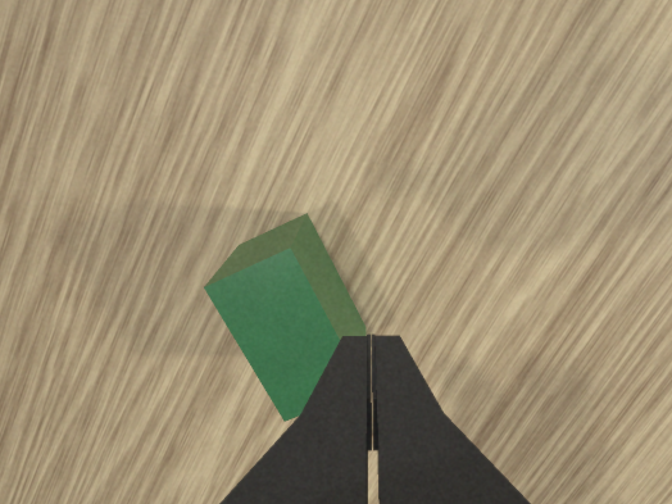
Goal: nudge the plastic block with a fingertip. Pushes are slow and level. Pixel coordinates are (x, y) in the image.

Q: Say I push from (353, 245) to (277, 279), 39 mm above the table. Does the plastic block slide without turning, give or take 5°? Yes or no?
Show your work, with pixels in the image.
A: In the image, it goes mostly left.
The center of mass is at (296, 310). Projected to the push's height, it's at (294, 318).
The push's line passes above the center of mass.
Pushing left, above the center of mass, turns it counterclockwise.
Answer: No
